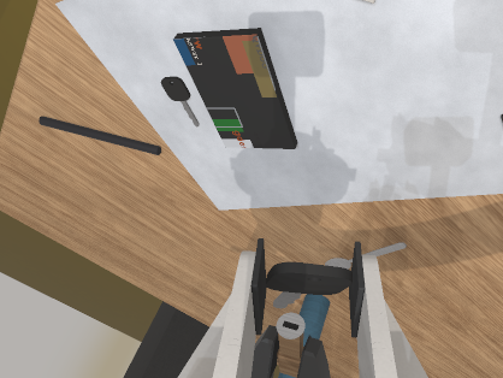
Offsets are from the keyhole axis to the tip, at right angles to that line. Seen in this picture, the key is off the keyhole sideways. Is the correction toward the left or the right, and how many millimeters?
Toward the right, 4.0 mm

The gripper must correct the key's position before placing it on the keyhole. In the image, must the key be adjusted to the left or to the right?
To the right

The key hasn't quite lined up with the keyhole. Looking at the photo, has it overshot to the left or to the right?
It has overshot to the left.

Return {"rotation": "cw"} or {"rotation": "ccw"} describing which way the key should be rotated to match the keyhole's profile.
{"rotation": "cw"}

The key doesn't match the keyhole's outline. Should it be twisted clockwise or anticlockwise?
clockwise

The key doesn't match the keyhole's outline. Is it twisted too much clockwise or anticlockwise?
anticlockwise

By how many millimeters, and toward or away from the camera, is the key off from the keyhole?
1.6 mm away from the camera.

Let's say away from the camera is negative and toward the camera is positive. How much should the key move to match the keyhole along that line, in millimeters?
+1.6 mm

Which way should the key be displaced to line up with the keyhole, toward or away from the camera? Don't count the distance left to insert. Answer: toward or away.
toward

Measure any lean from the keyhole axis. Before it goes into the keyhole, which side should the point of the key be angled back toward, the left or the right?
It should be angled back toward the right.

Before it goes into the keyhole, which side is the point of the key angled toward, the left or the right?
It's angled toward the left.

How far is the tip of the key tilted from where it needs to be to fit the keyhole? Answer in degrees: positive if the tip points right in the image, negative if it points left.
-13°

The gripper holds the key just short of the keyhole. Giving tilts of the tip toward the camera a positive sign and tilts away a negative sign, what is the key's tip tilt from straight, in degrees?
-15°

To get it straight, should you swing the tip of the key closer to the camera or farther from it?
closer

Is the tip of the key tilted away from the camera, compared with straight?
Yes
